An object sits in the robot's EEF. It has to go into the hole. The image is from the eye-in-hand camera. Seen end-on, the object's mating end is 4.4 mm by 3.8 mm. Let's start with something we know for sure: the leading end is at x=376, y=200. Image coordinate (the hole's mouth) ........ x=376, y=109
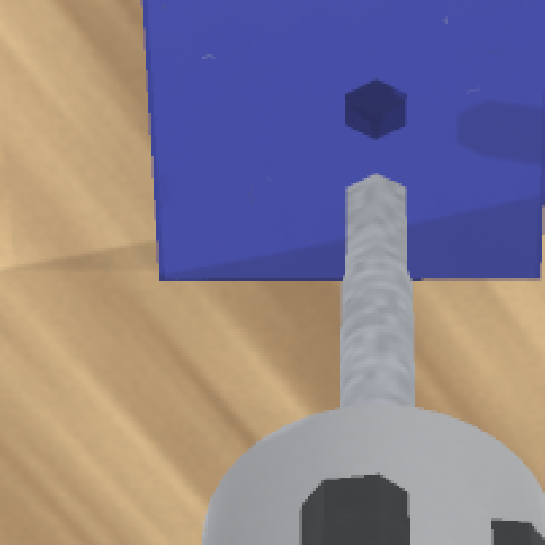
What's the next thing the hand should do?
It's lined up and straight, so guide it straight in.
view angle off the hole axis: 31 degrees
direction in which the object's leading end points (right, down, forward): [0.00, -0.59, 0.80]
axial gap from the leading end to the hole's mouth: 11.1 mm
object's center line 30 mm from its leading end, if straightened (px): x=376, y=496
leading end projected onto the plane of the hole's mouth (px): x=376, y=111
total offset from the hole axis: 0.2 mm
